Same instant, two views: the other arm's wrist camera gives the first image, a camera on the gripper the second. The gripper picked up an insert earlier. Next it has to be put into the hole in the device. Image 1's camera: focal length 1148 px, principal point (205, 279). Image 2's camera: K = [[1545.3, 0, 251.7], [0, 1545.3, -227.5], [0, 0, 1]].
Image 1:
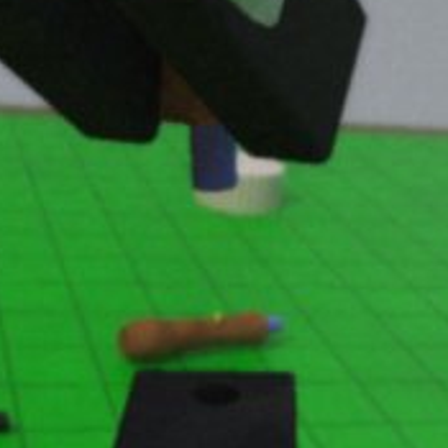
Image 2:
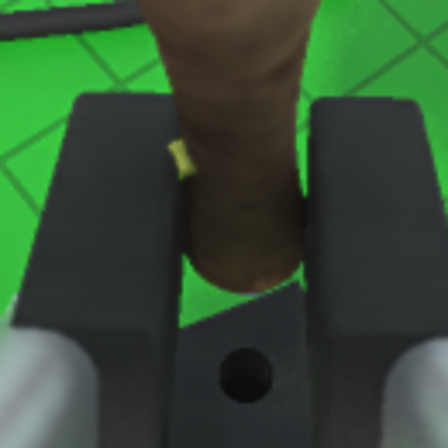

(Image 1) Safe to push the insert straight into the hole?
Yes. It's lined up and straight, so slide it straight in.
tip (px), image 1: (214, 186)
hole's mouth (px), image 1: (216, 394)
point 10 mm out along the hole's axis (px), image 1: (215, 305)
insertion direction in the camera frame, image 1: [0.01, 0.94, 0.35]
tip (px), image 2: (248, 270)
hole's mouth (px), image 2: (245, 375)
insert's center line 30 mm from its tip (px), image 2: (235, 76)
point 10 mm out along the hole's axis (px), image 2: (247, 332)
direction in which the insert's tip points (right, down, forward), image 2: [0.03, 0.67, 0.74]
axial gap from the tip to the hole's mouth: 22.6 mm
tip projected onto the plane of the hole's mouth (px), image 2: (246, 374)
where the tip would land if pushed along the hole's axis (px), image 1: (216, 394)
